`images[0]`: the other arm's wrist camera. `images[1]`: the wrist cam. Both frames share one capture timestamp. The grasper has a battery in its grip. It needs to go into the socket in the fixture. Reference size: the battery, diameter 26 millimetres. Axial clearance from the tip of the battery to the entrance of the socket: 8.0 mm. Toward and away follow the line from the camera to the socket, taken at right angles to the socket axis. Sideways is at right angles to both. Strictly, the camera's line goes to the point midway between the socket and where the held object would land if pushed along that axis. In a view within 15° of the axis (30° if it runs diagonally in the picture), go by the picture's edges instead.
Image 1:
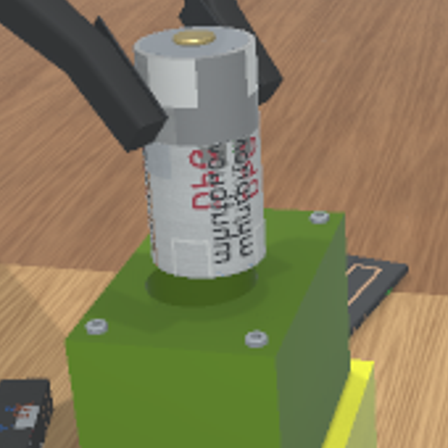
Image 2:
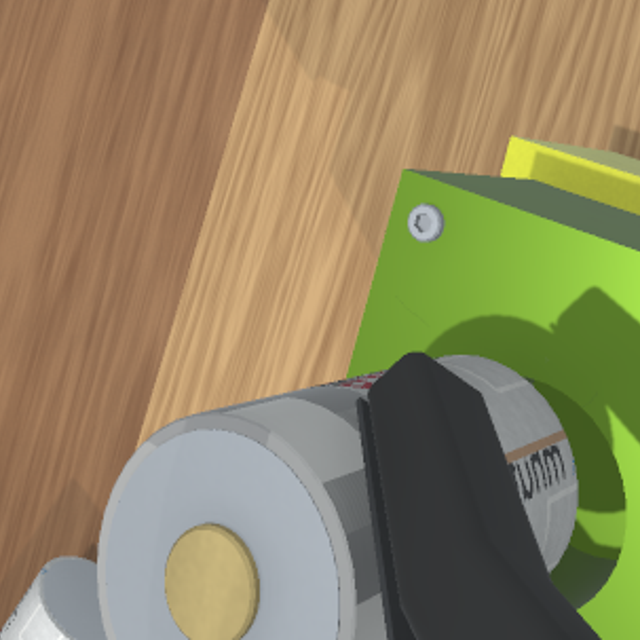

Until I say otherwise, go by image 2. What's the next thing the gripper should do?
Shift the battery 3.9 mm down in the image and 0.8 mm toward the camera. Then slide it straight in.
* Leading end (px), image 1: (209, 254)
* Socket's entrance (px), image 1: (201, 280)
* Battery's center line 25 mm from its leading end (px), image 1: (202, 151)
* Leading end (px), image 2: (470, 474)
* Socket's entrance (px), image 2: (517, 494)
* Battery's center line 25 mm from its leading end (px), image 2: (364, 519)
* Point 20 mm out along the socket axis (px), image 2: (446, 528)
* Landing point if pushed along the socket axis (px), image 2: (497, 463)
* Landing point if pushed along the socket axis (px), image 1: (211, 285)
